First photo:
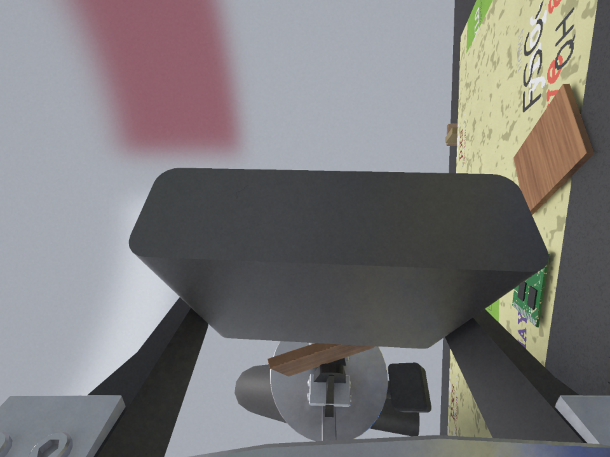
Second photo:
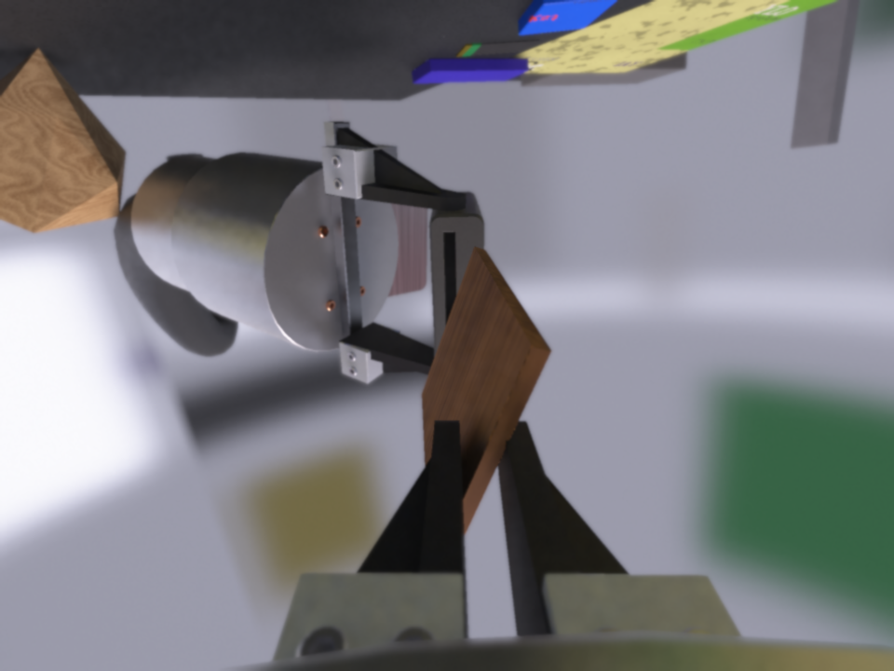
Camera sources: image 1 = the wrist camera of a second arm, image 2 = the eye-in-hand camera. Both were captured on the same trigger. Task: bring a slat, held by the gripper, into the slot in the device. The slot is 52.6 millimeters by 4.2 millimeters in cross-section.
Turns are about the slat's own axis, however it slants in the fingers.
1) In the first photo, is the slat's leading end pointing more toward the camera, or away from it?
Toward
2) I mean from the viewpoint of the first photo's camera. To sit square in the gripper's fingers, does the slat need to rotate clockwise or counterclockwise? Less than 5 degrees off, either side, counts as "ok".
Clockwise
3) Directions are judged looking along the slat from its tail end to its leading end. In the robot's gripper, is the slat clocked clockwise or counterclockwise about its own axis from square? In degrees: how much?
18.6 degrees clockwise
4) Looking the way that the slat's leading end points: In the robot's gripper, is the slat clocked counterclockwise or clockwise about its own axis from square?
Clockwise
